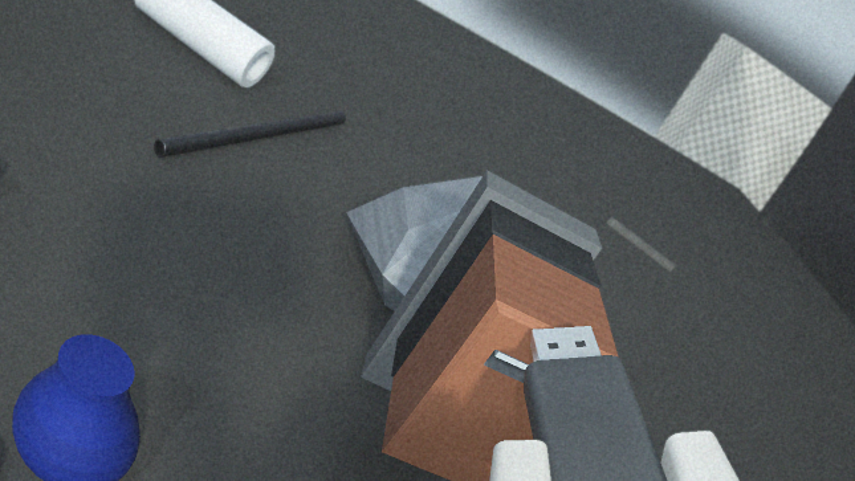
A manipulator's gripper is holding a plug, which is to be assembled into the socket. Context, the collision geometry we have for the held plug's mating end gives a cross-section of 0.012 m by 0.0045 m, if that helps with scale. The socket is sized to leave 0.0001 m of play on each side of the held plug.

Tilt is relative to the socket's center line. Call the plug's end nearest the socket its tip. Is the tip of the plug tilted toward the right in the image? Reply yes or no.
no

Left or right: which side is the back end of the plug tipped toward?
Right

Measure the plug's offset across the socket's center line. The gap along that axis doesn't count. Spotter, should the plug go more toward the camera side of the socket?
No

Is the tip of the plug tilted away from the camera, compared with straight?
No

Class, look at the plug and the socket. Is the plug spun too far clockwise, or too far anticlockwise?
anticlockwise

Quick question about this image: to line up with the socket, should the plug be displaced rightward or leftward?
It should be displaced leftward.

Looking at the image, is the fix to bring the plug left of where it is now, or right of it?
The fix is to bring it left.

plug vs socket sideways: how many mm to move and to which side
10 mm, left
